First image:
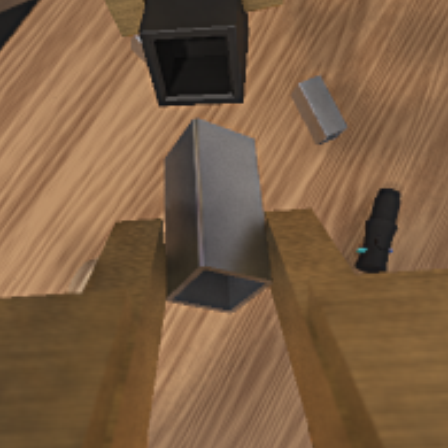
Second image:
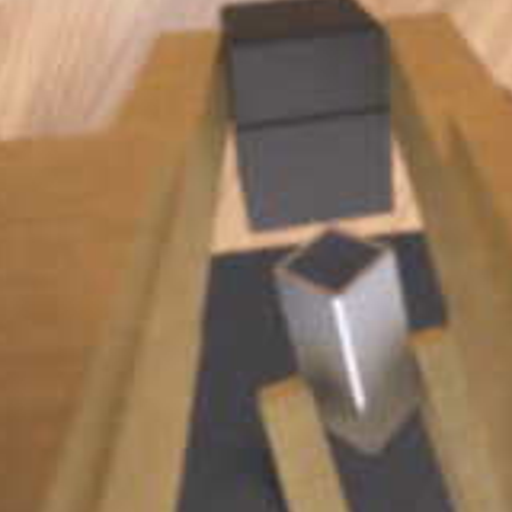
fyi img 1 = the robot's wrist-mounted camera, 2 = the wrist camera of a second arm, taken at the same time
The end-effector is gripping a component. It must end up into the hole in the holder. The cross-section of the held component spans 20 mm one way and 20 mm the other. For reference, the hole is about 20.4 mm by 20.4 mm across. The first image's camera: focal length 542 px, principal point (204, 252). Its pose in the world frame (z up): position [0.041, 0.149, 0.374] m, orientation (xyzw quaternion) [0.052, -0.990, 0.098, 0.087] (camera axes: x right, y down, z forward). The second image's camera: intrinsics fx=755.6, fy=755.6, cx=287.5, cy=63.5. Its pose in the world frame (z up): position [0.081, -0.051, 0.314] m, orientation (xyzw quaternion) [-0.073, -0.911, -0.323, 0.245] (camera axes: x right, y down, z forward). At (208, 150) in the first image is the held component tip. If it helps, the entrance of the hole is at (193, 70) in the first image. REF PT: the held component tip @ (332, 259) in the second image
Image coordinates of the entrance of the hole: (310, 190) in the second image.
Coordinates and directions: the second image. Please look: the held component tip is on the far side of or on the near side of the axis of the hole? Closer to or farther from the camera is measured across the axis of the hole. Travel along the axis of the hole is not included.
far side
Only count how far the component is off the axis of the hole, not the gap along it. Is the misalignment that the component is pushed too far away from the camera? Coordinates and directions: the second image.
Yes
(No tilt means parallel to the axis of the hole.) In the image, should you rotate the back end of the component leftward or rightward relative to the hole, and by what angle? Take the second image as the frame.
Leftward, 7°
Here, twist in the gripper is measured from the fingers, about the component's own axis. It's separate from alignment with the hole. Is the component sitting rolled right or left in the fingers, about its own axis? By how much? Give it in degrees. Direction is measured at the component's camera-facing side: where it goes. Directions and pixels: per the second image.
right, 32 degrees
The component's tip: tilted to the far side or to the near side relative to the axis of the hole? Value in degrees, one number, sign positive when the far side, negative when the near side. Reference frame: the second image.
-4
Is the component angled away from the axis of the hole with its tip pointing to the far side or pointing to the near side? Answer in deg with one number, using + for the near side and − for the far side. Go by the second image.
4
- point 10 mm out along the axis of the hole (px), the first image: (190, 93)
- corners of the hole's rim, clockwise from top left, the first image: (153, 42), (224, 38), (231, 95), (167, 98)
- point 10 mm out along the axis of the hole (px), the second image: (313, 233)
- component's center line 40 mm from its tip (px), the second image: (362, 391)
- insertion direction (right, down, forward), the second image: [-0.08, -0.94, -0.32]
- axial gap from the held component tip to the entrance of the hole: 23.3 mm
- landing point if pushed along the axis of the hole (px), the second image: (326, 165)
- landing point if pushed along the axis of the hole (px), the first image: (215, 95)
